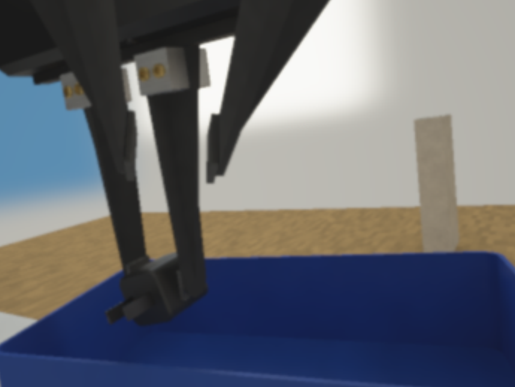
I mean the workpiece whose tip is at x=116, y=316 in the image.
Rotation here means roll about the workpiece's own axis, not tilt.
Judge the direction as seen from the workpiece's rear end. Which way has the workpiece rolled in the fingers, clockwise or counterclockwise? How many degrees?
clockwise, 18.1°
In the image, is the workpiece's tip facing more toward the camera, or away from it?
toward
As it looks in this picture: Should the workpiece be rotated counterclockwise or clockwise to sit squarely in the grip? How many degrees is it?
clockwise, 18.1°
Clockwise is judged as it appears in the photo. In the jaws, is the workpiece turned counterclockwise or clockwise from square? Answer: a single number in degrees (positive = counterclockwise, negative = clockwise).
18.1
